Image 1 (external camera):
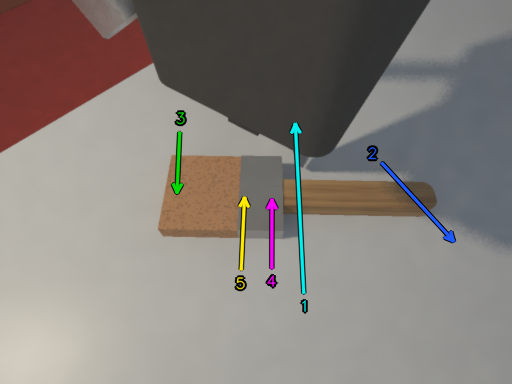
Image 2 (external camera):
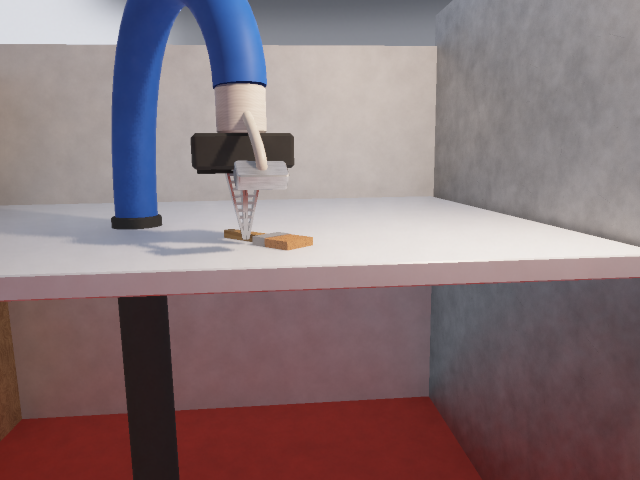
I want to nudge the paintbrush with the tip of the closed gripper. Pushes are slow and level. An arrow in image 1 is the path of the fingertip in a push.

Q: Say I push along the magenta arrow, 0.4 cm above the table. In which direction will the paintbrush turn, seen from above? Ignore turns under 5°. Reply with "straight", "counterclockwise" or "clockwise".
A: straight
